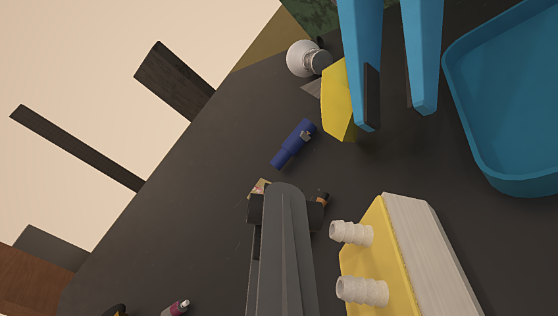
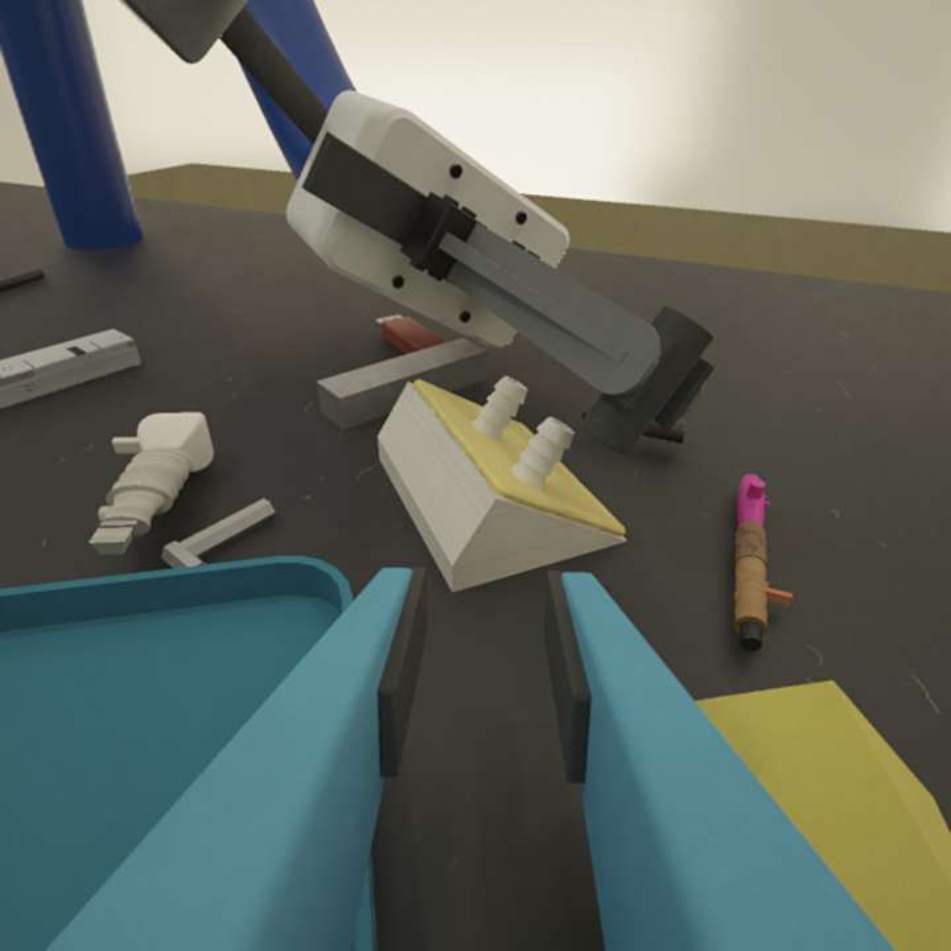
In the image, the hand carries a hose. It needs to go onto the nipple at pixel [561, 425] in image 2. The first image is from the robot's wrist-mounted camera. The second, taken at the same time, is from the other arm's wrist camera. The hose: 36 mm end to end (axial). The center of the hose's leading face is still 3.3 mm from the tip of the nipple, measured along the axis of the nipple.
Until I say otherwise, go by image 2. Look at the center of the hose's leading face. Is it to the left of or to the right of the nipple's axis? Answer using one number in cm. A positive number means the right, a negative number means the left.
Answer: 1.2
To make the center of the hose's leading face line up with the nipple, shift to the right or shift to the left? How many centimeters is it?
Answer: 1.2 cm left
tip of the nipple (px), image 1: [332, 229]
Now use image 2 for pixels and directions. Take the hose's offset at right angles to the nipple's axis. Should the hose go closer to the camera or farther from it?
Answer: Farther
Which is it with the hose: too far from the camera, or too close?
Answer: Too close to the camera, 4 mm.
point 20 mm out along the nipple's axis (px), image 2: [602, 362]
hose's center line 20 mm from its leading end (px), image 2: [648, 377]
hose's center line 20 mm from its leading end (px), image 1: [280, 212]
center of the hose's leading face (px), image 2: [602, 440]
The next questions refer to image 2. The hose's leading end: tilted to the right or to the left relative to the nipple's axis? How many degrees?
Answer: 1° left
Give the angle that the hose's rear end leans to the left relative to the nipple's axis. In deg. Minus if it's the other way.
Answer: -1
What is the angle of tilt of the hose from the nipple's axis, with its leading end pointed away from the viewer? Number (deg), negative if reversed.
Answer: -4
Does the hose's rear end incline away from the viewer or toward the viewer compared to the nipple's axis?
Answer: away
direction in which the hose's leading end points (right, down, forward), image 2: [-0.54, 0.81, 0.24]
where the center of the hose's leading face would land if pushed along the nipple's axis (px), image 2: [595, 450]
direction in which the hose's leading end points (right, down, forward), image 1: [0.98, 0.14, 0.13]
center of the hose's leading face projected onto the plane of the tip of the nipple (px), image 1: [325, 218]
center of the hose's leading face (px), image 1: [319, 216]
